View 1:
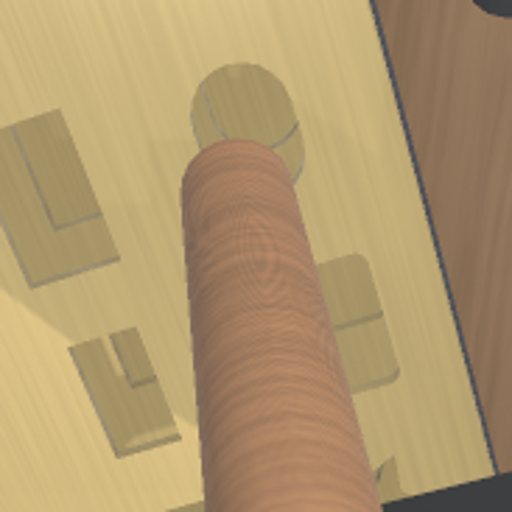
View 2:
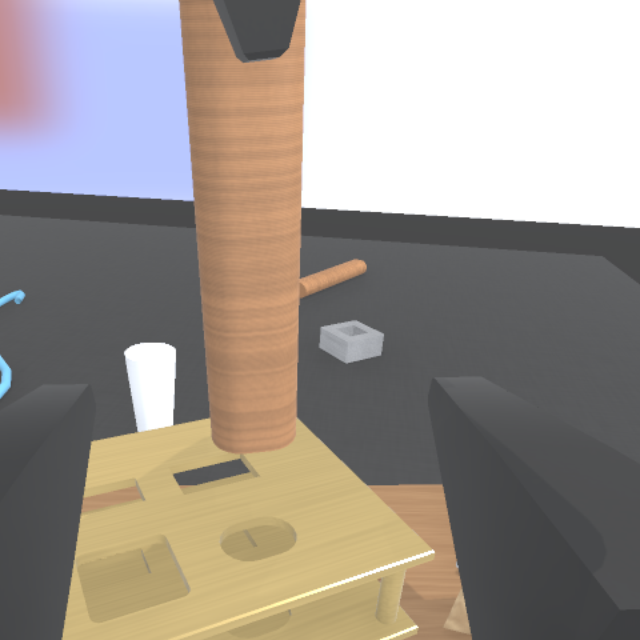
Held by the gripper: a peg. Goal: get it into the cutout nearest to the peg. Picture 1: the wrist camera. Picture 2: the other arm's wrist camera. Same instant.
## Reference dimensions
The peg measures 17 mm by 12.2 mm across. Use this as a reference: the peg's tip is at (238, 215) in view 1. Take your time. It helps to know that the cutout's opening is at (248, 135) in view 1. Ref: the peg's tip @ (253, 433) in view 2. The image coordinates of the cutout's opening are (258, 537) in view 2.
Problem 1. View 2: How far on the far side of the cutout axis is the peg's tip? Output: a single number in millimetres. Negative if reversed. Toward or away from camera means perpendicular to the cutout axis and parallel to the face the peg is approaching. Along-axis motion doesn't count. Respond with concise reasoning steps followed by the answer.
View 2: tip at (253, 433), cutout at (258, 537)
View 1: tip at (238, 215), cutout at (248, 135)
Let g be the gap along the axis, d the offset away from view 2's camera, and s the offset to the right in view 2
s ≈ -1.7 mm
In view 2 it looks 20.3 mm out along the axis: 0.75 g + 0.66 d + 0.01 s = 20.3
In view 1 it looks -0.7 mm across the axis (right is positive): -1.0 d + 0.07 s = -0.7
Solving: g = 26.6 mm, d = 0.6 mm
Answer: 0.6
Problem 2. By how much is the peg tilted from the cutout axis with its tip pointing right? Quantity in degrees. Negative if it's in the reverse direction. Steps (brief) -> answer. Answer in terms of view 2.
Tip at (253, 433)
50 mm back along its center line: (247, 171)
If it were straight, that would be at (261, 167)
The difference has a component of 13.9 px left
At about 6.35 px/mm, that's 13.9 / 6.35 = 2.2 mm
Its back end leans asin(2.2 / 50) = 3° that way, so its tip points right
Answer: 3
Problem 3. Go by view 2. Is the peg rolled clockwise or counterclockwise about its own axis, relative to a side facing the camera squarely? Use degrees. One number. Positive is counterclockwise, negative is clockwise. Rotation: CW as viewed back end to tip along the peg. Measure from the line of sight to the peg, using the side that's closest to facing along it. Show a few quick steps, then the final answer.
Across its tip, its midline runs from (212, 438) to (294, 429)
Square to the camera, that would run from (212, 434) to (295, 432)
So it's rolled about 7° counterclockwise
Answer: 7
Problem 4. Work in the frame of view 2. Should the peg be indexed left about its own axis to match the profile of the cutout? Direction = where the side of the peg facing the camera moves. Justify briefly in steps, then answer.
Across its tip, its midline runs from (212, 438) to (294, 429)
Matched to the cutout, that would run from (215, 444) to (290, 423)
So it's rolled about 16° left
Answer: No
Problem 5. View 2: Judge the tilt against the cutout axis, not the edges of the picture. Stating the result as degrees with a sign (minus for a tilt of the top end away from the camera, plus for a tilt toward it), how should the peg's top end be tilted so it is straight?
-5°
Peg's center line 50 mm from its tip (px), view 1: (278, 453)
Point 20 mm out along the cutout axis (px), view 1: (245, 183)
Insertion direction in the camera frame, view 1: [-0.01, -0.55, 0.84]
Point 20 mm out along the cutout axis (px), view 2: (261, 462)
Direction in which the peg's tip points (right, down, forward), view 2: [0.02, 0.84, 0.55]
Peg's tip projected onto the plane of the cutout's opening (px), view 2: (250, 535)
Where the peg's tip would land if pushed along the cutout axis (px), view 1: (242, 148)
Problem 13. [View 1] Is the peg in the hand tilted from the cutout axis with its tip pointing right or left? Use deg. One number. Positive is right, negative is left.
-5
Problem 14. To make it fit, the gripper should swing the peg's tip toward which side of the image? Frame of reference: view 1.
Right
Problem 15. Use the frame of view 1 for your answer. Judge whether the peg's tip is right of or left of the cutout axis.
Left
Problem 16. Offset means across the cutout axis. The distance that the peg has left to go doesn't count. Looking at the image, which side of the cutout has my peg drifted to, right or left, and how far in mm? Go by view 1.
Left, 0.7 mm
